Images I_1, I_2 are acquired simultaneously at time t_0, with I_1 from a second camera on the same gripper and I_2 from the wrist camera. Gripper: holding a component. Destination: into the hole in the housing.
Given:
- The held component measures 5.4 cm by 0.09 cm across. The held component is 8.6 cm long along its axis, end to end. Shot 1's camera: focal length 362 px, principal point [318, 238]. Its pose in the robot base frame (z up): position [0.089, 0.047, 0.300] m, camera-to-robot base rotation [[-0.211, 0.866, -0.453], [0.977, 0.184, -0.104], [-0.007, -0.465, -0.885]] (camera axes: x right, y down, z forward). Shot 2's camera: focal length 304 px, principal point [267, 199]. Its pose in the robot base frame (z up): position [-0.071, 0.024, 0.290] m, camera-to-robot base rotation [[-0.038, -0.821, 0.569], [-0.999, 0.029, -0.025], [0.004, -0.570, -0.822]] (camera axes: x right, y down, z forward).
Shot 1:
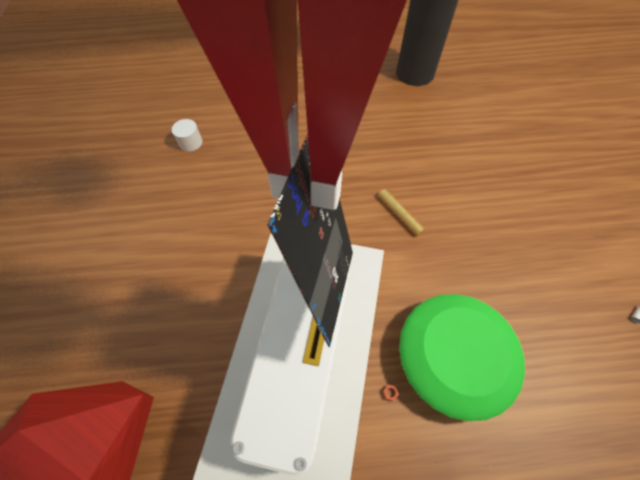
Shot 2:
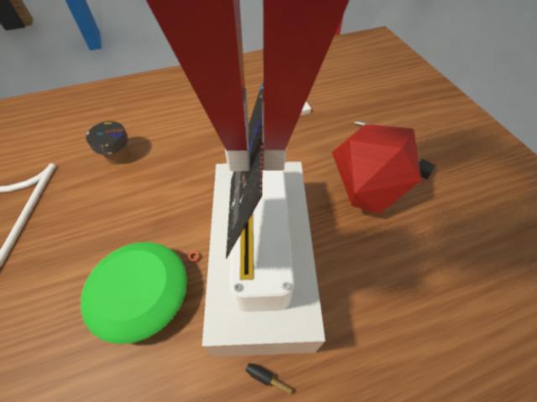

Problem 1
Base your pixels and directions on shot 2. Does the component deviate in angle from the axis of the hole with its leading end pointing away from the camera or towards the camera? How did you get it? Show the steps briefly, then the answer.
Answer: Leading end at [228, 216]
50 mm back along its center line: [244, 178]
If it were straight, that would be at [218, 164]
The difference has a component of 14.8 px towards the camera
At about 1.55 px/mm, that's 14.8 / 1.55 = 9.5 mm
Its tail end leans asin(9.5 / 50) = 11° that way, so its leading end points away from the camera
So: Away
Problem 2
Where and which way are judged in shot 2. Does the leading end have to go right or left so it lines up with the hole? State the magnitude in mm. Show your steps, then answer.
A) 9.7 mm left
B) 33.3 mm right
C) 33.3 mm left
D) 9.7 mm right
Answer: Leading end at [228, 216], hole at [246, 236]
Gap along the axis ≈ 27.2 mm
Pushed straight in, it lands at [232, 237]
Its miss has a component of 13.8 px left
Scale that way ≈ 1.43 px/mm
Offset = 13.8 / 1.43 = 9.7 mm
So: D
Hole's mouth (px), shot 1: [322, 308]
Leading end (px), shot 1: [341, 296]
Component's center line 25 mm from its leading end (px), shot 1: [332, 268]
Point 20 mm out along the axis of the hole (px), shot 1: [322, 297]
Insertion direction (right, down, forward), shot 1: [0.01, 0.47, 0.89]
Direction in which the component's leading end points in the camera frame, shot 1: [0.22, 0.63, 0.75]
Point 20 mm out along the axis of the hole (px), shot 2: [245, 222]
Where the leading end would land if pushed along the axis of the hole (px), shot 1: [339, 311]
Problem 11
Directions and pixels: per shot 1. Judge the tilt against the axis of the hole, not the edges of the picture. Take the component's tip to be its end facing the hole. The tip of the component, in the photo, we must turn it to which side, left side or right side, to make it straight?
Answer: left
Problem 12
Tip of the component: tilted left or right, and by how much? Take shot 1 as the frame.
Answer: Right by 13°
